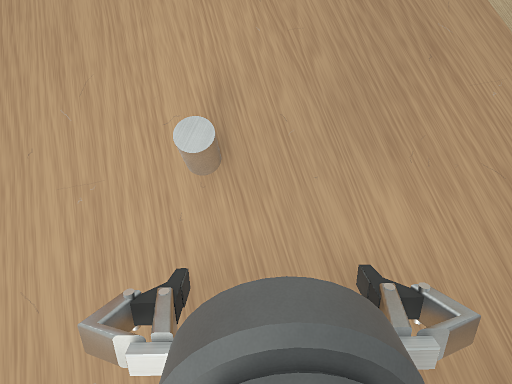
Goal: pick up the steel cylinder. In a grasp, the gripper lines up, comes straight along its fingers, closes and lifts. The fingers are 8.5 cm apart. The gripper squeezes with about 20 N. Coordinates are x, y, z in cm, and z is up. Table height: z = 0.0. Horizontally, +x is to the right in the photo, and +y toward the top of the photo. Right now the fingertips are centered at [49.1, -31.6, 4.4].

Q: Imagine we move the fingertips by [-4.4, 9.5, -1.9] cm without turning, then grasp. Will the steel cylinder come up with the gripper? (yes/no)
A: yes

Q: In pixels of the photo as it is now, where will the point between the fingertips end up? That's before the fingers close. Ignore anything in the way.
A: [203, 132]

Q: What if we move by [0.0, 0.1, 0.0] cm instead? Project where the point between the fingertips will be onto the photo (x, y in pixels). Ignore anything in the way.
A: [273, 274]

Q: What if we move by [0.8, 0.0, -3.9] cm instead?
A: [282, 280]

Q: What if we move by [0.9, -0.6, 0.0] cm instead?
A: [292, 288]

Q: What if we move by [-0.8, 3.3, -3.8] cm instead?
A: [256, 227]

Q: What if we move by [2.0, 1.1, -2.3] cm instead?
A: [305, 259]

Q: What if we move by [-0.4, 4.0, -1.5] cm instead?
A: [264, 208]

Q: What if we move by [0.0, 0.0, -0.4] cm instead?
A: [273, 276]
